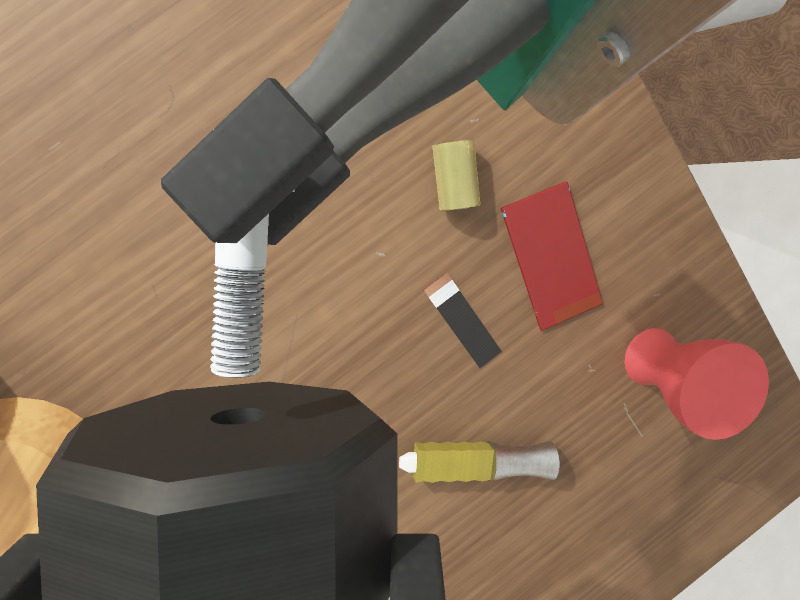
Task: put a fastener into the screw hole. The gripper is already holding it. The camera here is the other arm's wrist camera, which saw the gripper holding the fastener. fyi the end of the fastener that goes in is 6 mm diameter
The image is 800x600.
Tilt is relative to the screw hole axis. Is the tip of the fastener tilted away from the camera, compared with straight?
Yes

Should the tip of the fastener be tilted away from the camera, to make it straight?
No

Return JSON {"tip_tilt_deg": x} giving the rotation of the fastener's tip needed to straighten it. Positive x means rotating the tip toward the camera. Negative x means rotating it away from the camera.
{"tip_tilt_deg": 7}

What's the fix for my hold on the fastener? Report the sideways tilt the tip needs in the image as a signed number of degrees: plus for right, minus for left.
4°

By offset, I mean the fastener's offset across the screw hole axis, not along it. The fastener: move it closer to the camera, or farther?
Farther

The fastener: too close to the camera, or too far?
Too close

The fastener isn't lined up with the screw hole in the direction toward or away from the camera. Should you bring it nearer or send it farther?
Farther
